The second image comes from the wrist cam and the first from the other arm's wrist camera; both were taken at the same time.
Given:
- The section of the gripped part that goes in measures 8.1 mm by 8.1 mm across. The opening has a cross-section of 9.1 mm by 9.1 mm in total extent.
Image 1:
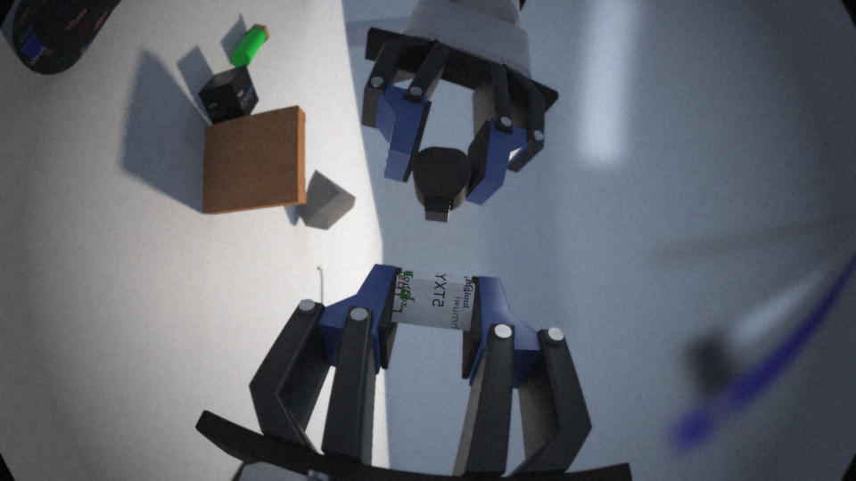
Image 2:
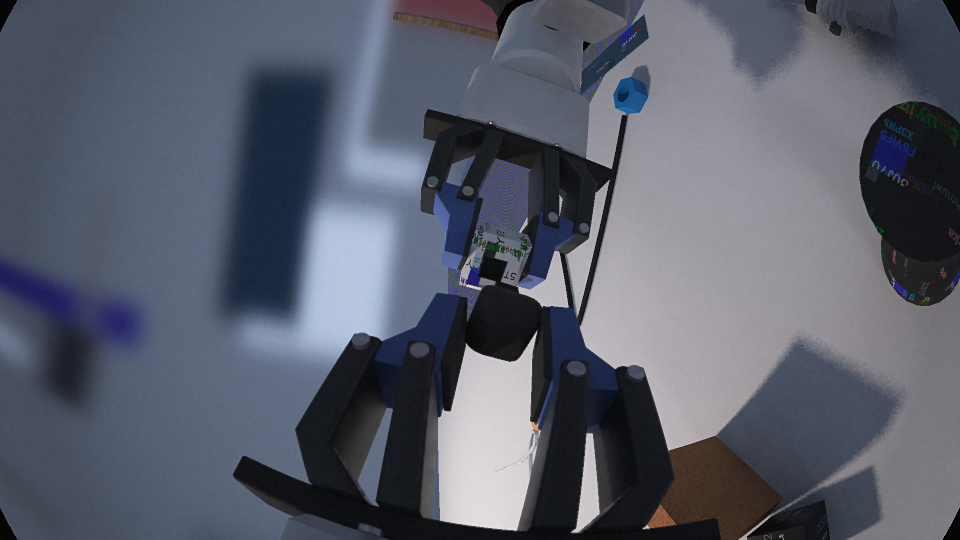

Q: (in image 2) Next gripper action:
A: Tilt the gripped part's rear end 4.2° right and 9.3° closer to the camera, pivoting on its tip. Move the gripped part 3.2 mm left. Then push it straight in.
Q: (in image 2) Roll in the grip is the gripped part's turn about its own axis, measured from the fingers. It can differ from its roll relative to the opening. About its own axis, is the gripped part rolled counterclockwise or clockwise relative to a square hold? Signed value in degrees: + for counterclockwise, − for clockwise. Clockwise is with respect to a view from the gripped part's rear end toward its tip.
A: -15.7
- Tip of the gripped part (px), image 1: (436, 217)
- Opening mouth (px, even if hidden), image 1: (438, 274)
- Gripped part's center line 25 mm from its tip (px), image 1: (444, 157)
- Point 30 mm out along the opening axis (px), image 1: (448, 190)
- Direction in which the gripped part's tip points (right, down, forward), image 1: [-0.13, 0.94, -0.32]
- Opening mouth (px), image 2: (492, 269)
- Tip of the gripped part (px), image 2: (503, 292)
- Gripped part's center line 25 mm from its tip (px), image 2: (501, 345)
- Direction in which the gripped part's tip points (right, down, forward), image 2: [0.07, -0.56, 0.83]
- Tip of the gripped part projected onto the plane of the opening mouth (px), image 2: (500, 268)
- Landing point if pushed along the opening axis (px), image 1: (429, 273)
